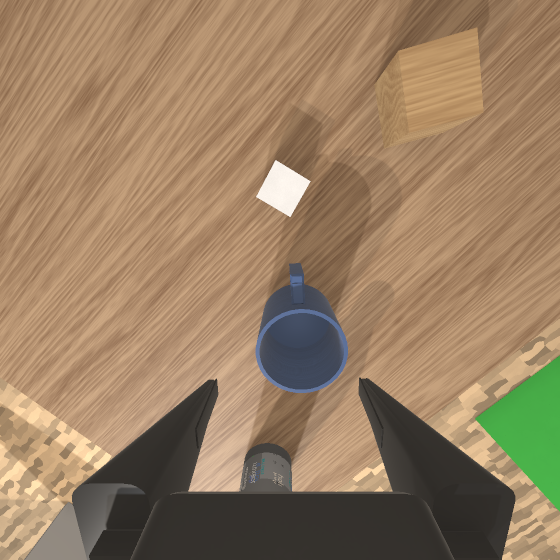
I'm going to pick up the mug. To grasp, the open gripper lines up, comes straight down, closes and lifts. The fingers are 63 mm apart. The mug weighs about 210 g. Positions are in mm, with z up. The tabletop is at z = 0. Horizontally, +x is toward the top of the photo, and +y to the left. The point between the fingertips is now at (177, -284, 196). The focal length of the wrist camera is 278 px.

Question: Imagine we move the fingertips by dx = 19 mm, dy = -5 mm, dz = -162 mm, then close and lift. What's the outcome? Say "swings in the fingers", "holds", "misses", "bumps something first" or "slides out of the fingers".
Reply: holds
